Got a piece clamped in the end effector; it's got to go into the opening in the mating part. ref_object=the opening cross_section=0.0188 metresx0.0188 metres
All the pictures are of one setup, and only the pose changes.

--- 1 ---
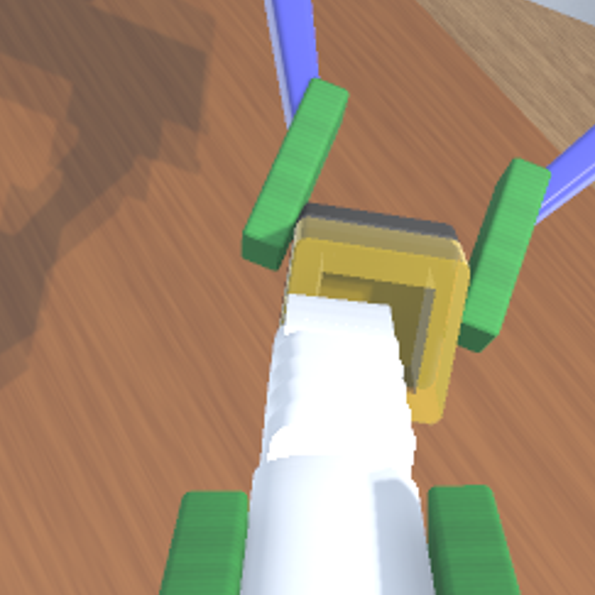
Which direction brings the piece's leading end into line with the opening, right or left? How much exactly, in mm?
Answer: 6.3 mm right
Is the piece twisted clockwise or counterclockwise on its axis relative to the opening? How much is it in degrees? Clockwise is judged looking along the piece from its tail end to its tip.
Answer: 2° counterclockwise
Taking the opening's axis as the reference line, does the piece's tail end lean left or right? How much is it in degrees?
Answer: 0°
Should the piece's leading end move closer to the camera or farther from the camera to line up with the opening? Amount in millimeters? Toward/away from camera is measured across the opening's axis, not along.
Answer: 0.7 mm closer
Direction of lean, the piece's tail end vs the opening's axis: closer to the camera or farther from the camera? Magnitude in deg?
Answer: 0°

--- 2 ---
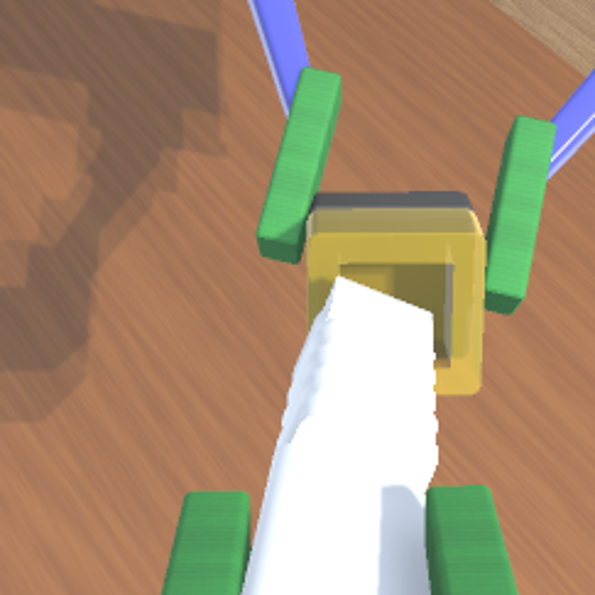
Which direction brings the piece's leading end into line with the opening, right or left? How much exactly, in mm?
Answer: 5.2 mm right
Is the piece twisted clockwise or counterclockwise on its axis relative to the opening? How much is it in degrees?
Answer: 22° clockwise
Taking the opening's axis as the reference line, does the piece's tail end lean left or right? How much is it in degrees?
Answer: 4° left
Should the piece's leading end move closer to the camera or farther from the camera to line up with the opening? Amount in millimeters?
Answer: 1.5 mm closer
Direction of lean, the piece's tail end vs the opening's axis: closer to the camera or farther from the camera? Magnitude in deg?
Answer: 2° closer

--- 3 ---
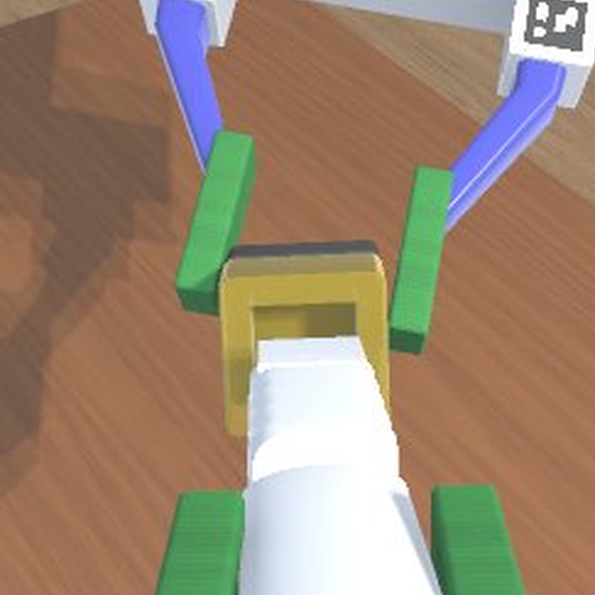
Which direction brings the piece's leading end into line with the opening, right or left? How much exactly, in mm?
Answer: 0.6 mm left
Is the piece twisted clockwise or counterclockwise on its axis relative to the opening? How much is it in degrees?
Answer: 1° clockwise
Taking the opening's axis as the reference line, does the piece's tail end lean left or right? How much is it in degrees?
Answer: 2° right
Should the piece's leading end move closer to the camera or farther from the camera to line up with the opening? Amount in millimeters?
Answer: 0.4 mm closer
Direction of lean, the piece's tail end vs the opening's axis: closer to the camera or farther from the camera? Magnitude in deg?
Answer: 4° closer

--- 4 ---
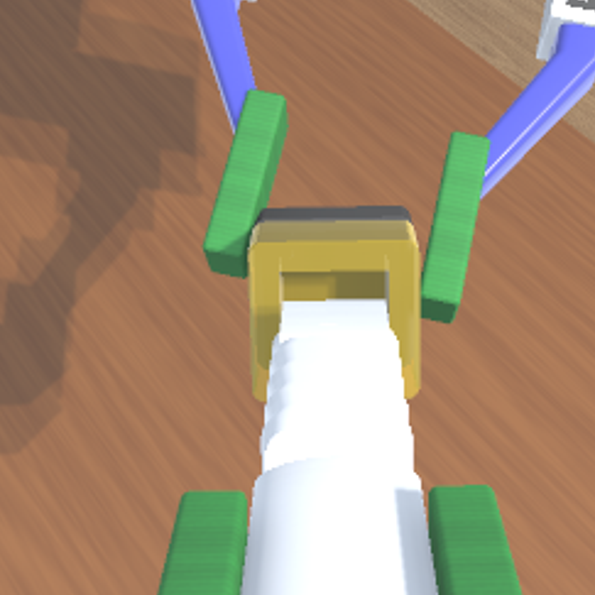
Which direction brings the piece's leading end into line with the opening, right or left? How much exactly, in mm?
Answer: 0.0 mm
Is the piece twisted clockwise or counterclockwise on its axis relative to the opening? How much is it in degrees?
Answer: 0°
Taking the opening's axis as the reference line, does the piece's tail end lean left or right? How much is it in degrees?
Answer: 0°
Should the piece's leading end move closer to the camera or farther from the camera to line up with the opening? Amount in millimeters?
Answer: 0.0 mm
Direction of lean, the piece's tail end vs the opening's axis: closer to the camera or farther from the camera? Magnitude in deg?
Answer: 0°

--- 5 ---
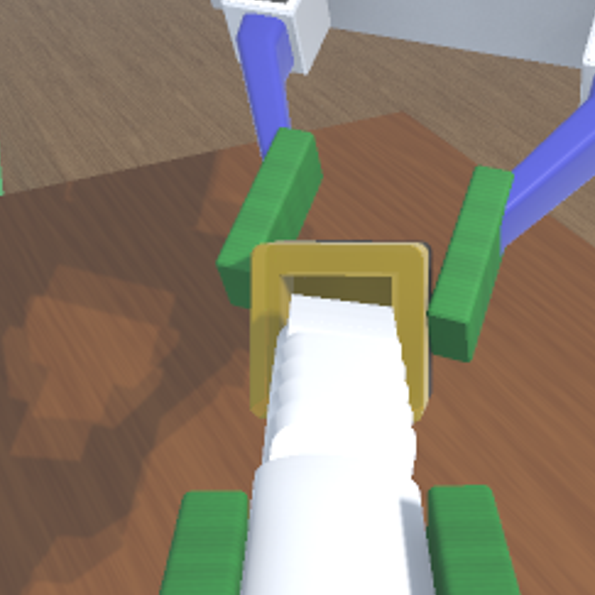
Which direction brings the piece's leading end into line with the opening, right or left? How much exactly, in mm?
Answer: 0.5 mm left
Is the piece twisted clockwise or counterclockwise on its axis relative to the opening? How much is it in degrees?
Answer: 9° clockwise
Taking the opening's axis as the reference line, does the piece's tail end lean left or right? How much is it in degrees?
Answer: 9° right
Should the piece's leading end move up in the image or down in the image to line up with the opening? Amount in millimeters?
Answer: 1.9 mm up
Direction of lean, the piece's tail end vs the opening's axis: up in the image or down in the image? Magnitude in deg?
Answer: 15° down
